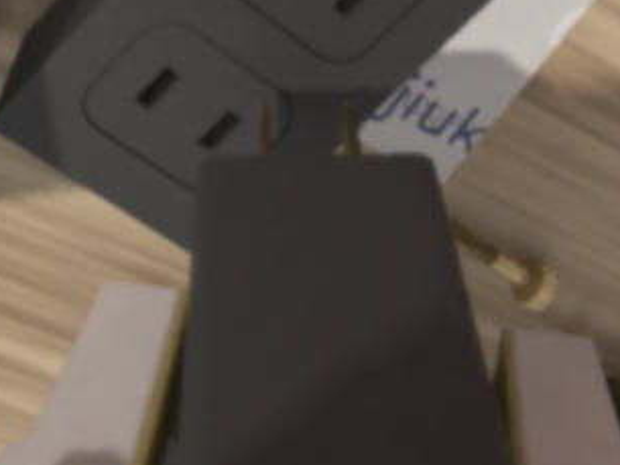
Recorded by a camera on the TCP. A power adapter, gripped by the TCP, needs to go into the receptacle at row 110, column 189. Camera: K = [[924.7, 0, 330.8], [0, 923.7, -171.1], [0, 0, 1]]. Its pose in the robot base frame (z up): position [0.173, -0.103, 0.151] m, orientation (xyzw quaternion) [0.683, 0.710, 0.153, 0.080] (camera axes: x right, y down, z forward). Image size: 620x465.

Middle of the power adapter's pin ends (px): (305, 116)
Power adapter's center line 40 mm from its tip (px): (327, 360)
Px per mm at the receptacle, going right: 6.4
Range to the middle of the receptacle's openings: 15.3 cm
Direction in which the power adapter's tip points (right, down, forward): [-0.09, -0.40, 0.91]
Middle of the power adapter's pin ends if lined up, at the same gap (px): (187, 134)
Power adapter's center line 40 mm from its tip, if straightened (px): (331, 338)
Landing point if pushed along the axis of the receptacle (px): (303, 93)
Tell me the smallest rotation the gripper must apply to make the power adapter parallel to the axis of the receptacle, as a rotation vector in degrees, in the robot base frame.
[0, -5, 0]
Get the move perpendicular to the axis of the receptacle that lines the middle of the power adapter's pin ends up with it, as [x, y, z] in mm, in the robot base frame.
[2.9, -17.8, 0.0]
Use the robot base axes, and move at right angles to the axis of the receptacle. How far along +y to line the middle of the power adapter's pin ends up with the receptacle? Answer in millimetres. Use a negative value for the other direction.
-17.8
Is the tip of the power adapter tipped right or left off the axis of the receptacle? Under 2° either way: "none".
none
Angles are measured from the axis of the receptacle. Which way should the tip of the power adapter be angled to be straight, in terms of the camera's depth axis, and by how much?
Away from the camera, 4.7°
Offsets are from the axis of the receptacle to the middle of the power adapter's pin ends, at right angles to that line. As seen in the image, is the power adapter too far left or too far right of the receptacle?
Too far right
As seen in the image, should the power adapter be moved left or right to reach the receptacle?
Left
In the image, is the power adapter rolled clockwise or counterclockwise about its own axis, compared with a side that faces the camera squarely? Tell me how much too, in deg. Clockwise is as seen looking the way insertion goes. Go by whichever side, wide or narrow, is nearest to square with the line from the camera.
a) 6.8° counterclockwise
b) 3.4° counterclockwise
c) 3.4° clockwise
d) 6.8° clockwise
d
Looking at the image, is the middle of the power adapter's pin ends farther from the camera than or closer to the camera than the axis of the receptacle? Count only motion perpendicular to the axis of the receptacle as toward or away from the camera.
Closer
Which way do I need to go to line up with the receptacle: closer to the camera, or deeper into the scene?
Deeper into the scene.
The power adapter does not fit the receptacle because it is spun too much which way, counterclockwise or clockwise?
counterclockwise
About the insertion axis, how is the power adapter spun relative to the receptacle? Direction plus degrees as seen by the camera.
CCW 39.8°
